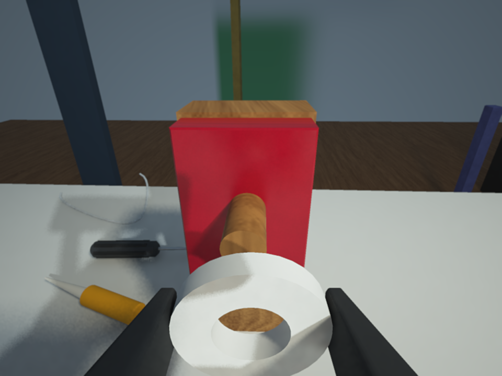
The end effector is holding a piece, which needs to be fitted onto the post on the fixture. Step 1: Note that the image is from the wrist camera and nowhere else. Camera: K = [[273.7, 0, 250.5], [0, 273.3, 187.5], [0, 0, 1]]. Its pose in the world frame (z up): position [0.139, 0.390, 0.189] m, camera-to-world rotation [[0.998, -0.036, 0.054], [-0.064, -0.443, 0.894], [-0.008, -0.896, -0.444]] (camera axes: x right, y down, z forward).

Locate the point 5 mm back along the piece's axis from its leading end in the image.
(250, 326)
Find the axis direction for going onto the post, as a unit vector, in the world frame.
[0.10, 0.99, 0.00]
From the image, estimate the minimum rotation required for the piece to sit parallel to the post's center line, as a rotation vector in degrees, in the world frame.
[0, 0, -2]
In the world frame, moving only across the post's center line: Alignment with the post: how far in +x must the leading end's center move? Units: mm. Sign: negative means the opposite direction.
-4.5
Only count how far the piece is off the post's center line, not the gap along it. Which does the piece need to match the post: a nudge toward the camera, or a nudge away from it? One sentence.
It needs a nudge away from the camera.
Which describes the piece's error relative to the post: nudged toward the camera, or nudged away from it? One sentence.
It's nudged toward the camera.
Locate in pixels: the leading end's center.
(250, 309)
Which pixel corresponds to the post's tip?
(243, 250)
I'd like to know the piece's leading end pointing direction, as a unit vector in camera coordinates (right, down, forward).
[0.00, -0.44, 0.90]
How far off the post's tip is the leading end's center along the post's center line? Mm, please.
33.8 mm
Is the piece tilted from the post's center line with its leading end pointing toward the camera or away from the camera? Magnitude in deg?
away, 0.2 deg
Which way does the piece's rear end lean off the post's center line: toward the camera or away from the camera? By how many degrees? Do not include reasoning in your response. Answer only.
toward, 0.2 deg
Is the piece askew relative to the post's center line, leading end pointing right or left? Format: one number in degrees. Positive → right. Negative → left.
-2.2
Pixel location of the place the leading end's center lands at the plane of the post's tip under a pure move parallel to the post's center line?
(254, 234)
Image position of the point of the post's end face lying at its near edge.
(244, 230)
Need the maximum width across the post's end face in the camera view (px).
47 px
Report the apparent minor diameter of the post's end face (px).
37 px
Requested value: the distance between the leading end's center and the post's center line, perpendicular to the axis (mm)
8.7 mm
